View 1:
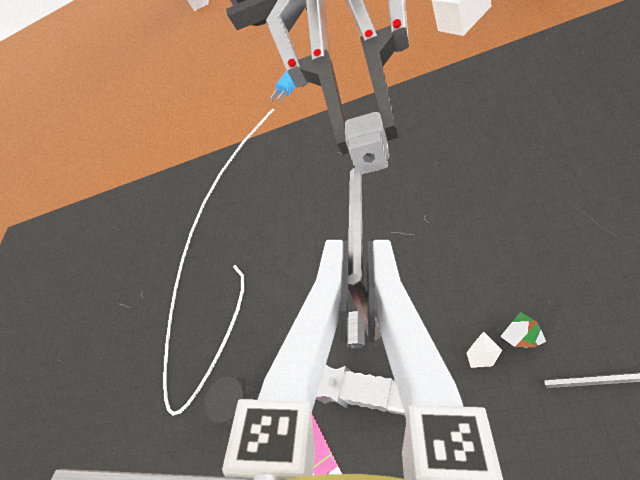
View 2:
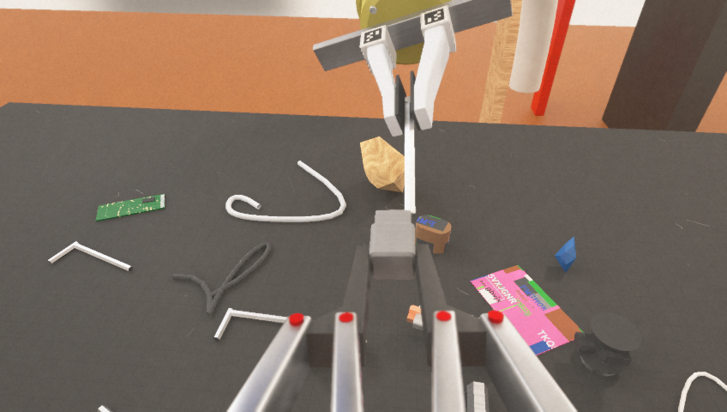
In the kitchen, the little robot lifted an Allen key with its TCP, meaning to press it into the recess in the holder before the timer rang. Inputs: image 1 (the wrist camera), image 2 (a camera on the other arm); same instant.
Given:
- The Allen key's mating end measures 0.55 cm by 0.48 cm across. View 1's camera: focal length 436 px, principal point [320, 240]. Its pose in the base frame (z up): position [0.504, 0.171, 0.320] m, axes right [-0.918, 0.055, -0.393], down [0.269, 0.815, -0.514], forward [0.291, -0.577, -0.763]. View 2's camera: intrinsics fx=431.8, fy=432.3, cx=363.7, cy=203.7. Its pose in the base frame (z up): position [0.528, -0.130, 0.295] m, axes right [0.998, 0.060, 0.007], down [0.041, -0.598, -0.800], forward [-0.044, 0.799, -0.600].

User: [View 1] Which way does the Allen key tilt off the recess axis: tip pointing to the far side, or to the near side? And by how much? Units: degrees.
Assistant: Far side, 7°
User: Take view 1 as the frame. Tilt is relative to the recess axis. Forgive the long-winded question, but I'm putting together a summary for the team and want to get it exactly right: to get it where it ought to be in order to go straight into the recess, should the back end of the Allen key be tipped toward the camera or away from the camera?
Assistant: Away
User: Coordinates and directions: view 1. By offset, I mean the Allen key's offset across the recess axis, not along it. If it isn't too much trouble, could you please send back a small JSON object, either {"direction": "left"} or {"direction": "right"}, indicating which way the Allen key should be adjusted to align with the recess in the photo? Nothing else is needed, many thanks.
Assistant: {"direction": "right"}
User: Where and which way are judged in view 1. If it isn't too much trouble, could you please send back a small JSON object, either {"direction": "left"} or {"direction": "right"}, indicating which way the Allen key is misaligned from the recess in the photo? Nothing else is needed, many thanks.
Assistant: {"direction": "left"}
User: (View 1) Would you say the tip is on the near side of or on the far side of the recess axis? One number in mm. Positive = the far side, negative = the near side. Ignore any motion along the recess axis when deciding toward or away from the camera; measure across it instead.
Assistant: 3
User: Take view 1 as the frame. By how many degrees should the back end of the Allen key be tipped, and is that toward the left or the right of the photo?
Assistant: 2°, toward the right.
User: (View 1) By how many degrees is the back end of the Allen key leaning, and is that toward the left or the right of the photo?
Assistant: 2°, toward the left.
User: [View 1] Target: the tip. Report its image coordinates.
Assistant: [355, 172]
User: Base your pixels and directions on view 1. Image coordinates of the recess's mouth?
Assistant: [368, 158]
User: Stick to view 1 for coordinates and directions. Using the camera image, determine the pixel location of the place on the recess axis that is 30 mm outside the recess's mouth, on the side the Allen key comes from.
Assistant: [373, 198]
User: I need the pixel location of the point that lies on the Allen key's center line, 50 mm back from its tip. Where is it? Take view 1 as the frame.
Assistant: [355, 237]
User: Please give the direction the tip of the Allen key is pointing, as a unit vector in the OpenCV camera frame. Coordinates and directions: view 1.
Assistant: [0.06, -0.62, 0.78]
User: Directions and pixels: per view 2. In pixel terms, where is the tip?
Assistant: [409, 215]
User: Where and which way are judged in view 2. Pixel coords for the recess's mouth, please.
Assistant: [393, 221]
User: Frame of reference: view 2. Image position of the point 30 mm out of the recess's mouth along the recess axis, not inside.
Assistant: [394, 175]
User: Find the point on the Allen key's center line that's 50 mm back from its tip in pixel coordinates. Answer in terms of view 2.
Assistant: [409, 136]
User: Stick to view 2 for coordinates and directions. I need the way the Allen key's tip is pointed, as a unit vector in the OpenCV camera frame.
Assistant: [-0.06, 0.81, -0.58]
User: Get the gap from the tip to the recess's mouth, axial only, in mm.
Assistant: 5 mm
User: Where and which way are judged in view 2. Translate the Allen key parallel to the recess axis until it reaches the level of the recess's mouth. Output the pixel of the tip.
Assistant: [410, 224]
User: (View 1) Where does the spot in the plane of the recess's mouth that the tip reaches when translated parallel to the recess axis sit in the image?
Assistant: [355, 165]
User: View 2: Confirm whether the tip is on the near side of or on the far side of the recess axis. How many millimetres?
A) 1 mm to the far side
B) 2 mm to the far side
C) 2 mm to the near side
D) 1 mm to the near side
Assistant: B
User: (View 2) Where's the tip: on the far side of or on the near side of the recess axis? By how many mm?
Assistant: Far side, 2 mm
